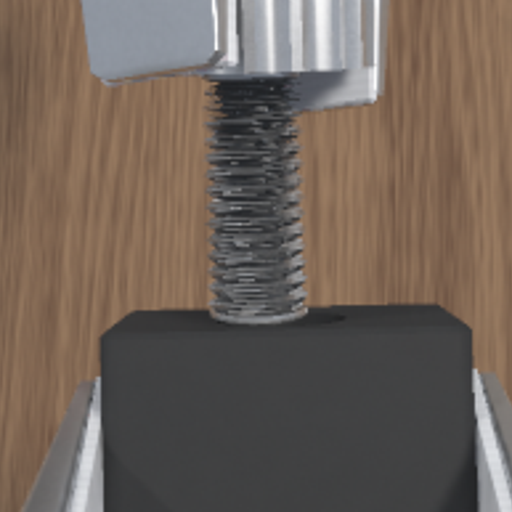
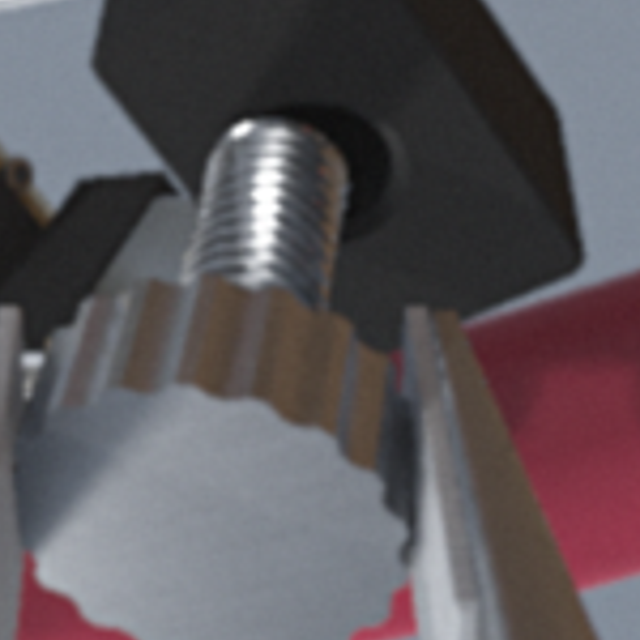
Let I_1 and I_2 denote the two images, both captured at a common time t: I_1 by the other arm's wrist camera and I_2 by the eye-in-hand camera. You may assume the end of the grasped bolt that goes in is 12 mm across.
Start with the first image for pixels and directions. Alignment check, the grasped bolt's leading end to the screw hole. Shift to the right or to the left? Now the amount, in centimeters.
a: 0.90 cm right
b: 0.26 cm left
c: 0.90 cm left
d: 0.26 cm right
d
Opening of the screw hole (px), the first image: [280, 319]
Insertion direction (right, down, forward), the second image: [0.11, -0.48, 0.87]
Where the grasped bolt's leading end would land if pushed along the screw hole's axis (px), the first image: [258, 321]
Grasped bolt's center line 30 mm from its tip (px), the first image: [250, 60]
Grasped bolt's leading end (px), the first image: [258, 314]
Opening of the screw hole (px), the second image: [317, 174]
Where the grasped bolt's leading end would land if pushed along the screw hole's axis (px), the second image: [280, 163]
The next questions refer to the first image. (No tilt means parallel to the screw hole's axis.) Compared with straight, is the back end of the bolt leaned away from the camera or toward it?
Toward the camera
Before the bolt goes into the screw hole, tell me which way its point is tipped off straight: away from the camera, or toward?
Away
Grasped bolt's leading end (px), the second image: [279, 169]
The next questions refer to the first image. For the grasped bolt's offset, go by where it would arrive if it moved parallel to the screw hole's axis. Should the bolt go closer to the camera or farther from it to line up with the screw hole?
Farther
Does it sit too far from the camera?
No.
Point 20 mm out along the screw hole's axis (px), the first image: [275, 152]
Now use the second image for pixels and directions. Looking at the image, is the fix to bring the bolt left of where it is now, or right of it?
The fix is to bring it right.
